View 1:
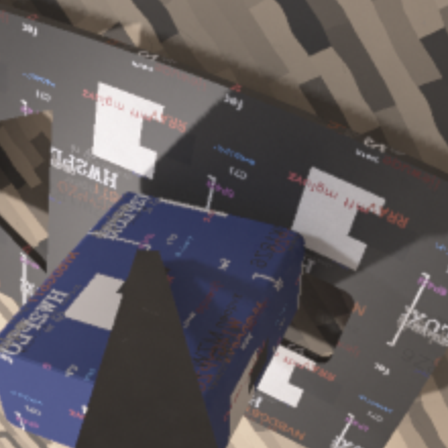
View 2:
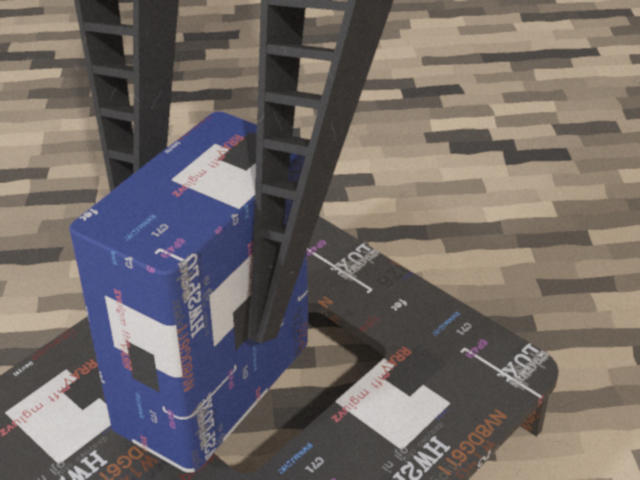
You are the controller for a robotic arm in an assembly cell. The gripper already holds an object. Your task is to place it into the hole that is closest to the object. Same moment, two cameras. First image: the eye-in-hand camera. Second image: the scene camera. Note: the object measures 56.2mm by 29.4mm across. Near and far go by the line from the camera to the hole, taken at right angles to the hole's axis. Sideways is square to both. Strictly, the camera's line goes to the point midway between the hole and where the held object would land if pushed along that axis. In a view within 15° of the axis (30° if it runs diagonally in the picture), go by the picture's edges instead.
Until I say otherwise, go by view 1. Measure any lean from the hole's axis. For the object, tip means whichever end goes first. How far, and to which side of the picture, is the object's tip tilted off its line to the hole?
2.4° to the left
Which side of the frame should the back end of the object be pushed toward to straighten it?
Left
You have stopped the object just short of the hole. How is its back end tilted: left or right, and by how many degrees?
Right, 2.4°
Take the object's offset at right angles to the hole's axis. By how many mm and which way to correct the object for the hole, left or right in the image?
17.7 mm right
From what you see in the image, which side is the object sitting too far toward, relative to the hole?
The left
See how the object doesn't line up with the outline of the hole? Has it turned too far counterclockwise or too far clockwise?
counterclockwise
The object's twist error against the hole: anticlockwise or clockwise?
The twist error is anticlockwise.
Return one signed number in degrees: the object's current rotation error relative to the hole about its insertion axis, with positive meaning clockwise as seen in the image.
-10.9
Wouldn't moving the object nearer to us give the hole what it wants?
No
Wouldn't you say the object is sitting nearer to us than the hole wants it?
Yes
